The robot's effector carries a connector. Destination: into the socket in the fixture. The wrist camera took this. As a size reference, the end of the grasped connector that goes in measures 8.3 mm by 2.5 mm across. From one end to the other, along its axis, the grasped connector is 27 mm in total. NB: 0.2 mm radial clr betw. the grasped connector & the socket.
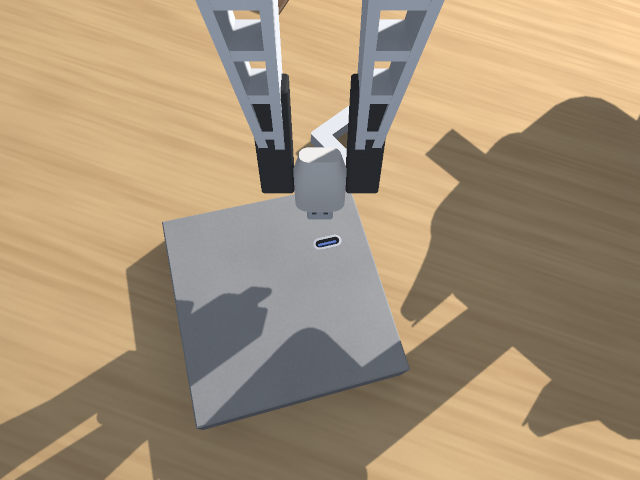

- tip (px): (320, 217)
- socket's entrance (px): (327, 242)
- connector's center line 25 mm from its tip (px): (320, 161)
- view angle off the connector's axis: 38.8°
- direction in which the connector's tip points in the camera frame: [0.00, 0.59, 0.81]
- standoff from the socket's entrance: 19 mm
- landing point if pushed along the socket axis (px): (316, 239)
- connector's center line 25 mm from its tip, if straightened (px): (325, 178)
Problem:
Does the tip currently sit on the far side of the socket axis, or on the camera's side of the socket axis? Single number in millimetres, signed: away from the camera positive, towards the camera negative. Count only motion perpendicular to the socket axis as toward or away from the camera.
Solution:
0
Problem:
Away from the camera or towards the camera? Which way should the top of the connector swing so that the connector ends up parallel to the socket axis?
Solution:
towards
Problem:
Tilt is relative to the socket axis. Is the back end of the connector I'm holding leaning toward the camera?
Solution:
No.
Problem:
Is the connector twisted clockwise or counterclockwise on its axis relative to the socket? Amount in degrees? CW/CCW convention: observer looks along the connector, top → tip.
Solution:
clockwise, 15.6°
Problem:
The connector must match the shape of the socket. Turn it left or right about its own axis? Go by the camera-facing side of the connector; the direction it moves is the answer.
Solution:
right
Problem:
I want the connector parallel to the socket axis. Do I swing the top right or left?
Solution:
right
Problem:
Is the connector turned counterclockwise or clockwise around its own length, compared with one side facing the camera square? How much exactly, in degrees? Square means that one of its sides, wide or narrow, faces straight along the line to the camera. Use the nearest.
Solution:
0.0°
